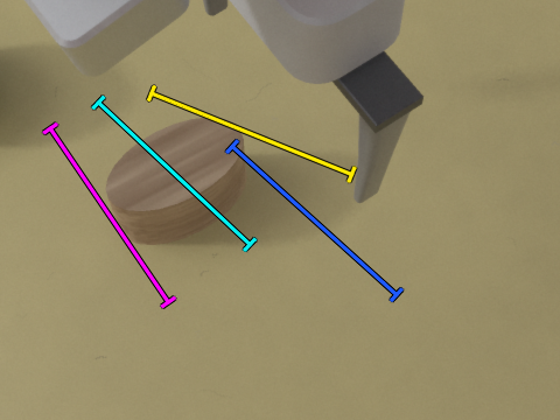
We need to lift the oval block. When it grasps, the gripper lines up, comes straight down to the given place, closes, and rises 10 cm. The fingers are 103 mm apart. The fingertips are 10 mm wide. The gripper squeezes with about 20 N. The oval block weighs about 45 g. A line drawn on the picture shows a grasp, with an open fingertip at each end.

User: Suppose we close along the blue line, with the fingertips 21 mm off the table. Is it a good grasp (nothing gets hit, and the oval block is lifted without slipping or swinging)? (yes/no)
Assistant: no
